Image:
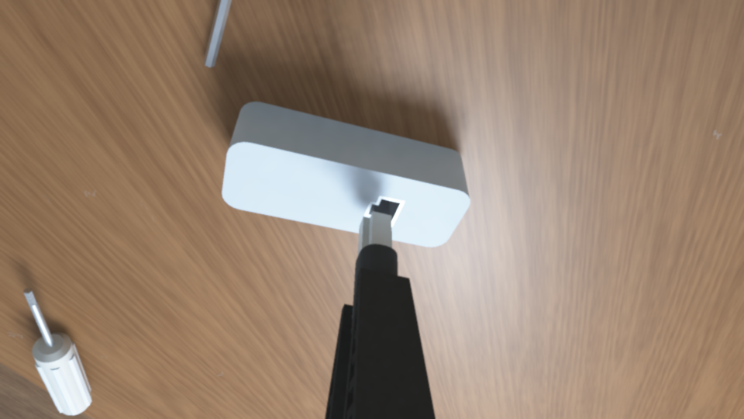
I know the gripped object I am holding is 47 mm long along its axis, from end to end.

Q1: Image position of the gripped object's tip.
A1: (376, 224)
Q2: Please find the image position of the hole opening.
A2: (385, 212)
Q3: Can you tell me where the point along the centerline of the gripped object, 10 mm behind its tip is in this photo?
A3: (376, 246)
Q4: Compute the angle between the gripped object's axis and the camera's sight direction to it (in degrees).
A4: 45.5
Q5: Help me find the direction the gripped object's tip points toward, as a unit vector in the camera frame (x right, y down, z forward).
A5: [0.02, -0.69, 0.72]
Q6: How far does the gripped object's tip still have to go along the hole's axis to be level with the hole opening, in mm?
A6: 6 mm
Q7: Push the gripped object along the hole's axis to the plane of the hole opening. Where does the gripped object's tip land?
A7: (376, 211)
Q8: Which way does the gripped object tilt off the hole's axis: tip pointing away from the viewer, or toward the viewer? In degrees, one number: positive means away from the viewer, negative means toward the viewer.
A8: 2.0
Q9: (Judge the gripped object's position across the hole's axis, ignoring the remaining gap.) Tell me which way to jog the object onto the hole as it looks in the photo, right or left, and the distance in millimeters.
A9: Right, 3 millimeters
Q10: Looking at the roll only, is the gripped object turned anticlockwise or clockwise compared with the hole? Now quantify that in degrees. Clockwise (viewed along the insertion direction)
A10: 0.0°
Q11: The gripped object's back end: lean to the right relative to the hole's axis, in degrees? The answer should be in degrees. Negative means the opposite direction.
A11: -1.3
